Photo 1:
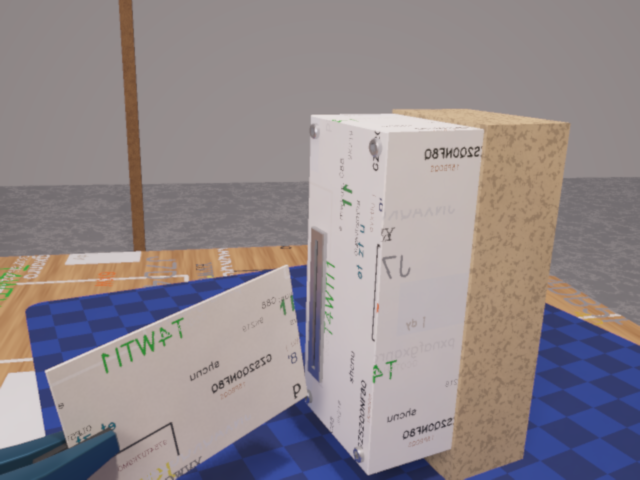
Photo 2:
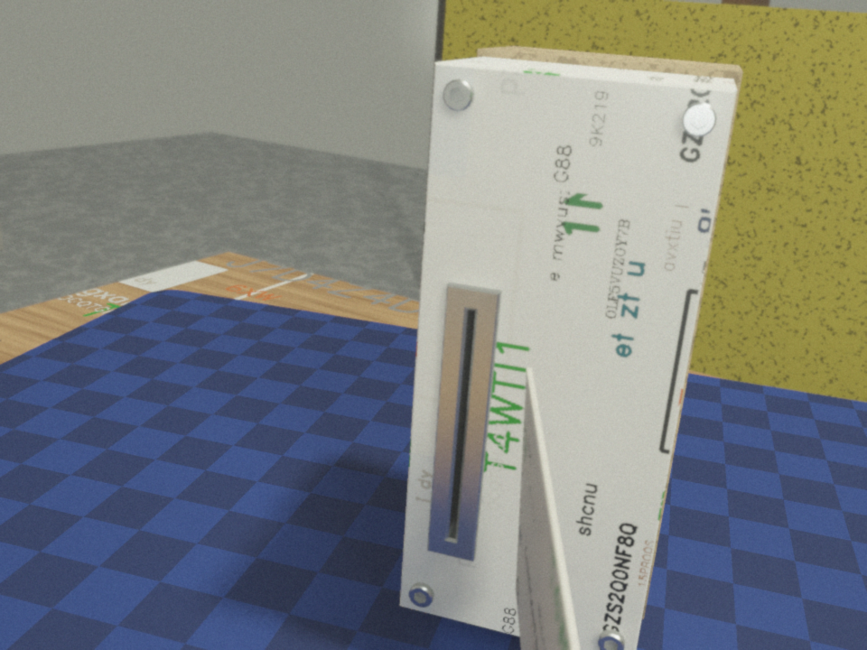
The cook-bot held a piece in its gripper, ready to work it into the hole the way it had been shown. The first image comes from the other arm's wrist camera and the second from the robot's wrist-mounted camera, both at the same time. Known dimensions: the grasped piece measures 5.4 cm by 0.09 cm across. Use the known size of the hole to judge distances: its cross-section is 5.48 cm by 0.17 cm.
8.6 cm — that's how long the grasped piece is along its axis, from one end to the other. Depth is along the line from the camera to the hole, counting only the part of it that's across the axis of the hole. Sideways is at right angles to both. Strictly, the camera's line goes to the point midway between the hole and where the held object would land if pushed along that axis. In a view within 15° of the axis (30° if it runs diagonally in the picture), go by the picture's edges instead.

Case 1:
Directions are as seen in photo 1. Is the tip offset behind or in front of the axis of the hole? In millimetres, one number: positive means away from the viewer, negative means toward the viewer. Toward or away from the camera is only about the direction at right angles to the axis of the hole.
-15
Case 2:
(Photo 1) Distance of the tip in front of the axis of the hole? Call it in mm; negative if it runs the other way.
15
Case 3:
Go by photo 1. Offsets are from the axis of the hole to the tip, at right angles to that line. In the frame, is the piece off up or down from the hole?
down
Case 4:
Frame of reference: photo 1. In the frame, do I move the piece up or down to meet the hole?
up
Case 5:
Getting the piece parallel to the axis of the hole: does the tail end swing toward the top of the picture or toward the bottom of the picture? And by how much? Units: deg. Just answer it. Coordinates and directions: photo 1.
15 degrees up
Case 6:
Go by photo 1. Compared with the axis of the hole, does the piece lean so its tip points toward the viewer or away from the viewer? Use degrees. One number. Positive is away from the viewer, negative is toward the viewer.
12
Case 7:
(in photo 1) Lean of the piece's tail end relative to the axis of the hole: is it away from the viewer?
No
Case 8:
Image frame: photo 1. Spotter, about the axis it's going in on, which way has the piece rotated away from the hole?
Counterclockwise
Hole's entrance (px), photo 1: (314, 306)
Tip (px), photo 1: (297, 332)
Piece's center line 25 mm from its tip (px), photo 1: (243, 361)
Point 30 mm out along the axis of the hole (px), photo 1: (244, 318)
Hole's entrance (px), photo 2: (460, 430)
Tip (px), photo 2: (522, 486)
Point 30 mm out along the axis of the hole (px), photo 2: (416, 499)
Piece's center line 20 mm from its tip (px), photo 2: (531, 558)
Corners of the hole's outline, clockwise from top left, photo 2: (466, 313), (474, 314), (454, 537), (447, 536)
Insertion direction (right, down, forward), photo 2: [0.29, -0.31, 0.91]
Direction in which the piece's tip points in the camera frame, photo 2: [0.00, -0.47, 0.88]
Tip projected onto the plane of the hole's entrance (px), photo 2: (537, 452)
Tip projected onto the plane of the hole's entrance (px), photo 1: (333, 325)
